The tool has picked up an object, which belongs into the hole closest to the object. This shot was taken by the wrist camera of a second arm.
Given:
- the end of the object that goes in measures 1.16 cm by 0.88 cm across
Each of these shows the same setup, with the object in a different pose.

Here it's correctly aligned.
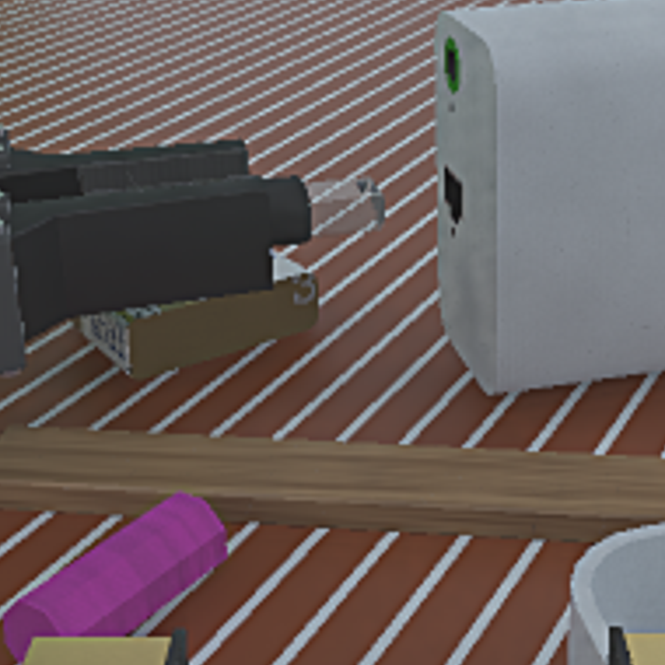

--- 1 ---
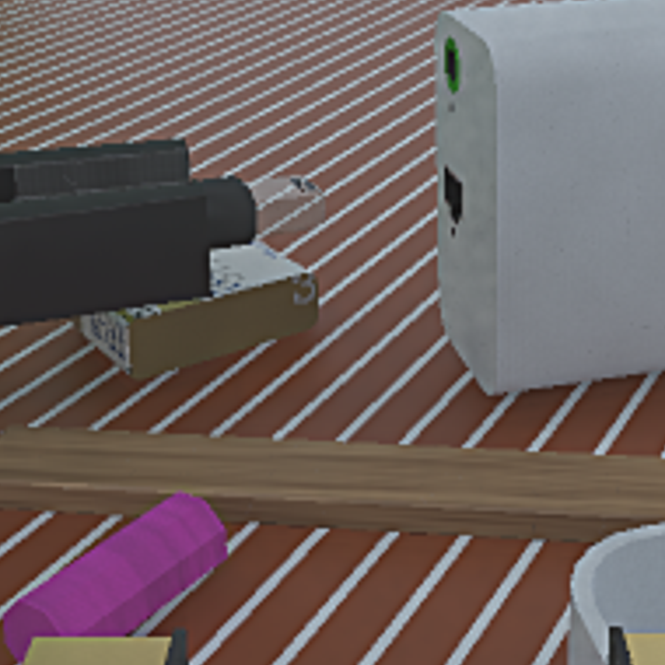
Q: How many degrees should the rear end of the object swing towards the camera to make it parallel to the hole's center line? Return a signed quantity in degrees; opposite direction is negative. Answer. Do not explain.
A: -12.9
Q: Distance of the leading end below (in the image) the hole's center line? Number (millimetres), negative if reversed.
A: -2
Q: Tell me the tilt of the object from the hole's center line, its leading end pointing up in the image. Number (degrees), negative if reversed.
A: 2.3
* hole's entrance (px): [453, 192]
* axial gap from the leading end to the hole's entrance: 29 mm

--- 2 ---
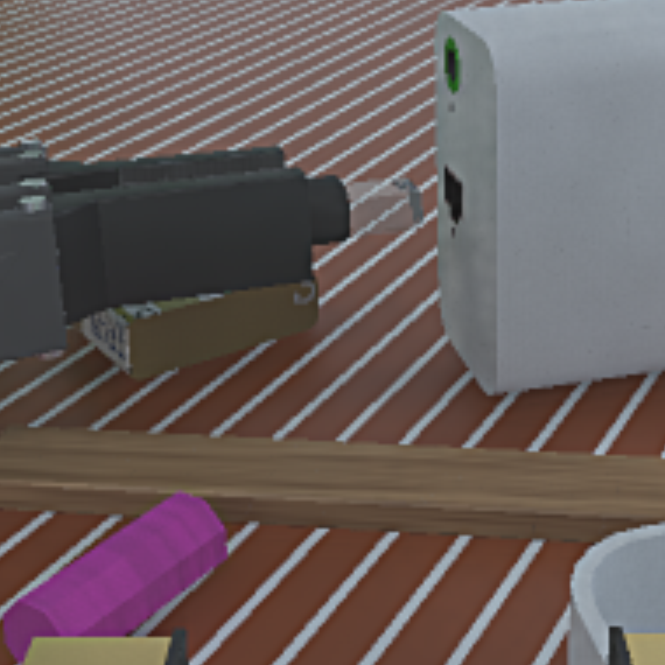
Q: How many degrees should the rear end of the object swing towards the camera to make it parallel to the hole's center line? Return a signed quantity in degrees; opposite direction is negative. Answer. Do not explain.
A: 0.0
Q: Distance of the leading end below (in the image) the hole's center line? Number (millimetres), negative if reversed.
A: 1
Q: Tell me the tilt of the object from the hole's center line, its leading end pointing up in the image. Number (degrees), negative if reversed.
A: 0.0
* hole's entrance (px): [453, 192]
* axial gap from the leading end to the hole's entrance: 9 mm

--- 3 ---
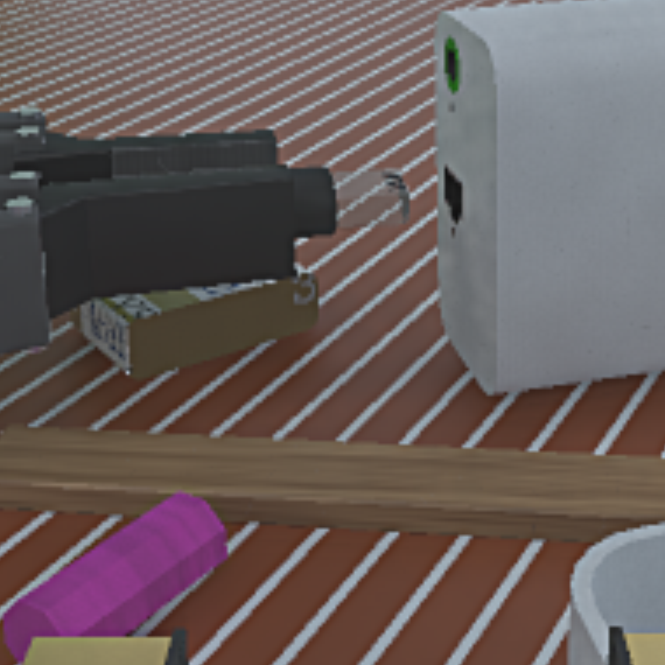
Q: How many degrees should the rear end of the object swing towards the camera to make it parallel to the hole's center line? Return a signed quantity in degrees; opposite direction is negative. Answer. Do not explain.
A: 2.2
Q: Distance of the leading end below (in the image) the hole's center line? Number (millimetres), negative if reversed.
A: -1
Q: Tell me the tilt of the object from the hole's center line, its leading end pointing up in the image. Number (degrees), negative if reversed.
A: -2.0
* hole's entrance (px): [453, 192]
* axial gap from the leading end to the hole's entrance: 10 mm

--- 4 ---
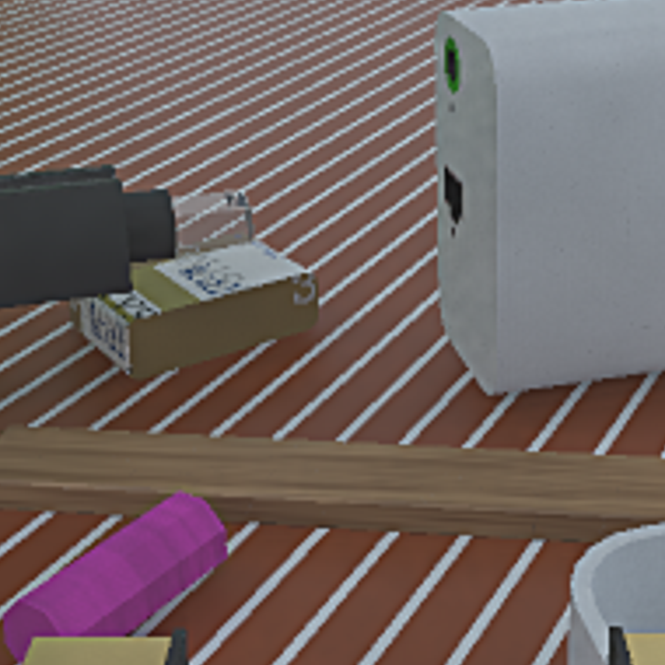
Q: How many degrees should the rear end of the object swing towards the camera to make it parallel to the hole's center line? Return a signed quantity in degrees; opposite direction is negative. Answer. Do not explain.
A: 0.0
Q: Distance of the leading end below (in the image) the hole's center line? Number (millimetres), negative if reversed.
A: 0
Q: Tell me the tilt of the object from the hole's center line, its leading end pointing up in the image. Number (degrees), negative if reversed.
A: -0.1
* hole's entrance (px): [453, 192]
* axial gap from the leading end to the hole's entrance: 42 mm
